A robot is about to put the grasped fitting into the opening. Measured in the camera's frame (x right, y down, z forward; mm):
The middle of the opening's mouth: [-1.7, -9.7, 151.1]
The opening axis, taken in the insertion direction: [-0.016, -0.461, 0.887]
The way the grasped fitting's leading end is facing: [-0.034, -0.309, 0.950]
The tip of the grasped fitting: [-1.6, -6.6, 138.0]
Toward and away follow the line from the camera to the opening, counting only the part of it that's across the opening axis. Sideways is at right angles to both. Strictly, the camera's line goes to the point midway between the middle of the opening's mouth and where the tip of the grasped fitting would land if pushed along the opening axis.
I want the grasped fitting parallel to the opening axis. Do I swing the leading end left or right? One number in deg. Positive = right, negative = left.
1
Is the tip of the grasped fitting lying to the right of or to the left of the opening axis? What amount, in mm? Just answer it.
left, 0.1 mm
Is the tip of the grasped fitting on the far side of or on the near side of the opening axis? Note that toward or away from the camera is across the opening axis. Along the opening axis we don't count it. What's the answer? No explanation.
near side
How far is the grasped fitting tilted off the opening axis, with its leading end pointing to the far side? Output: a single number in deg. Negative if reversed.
9
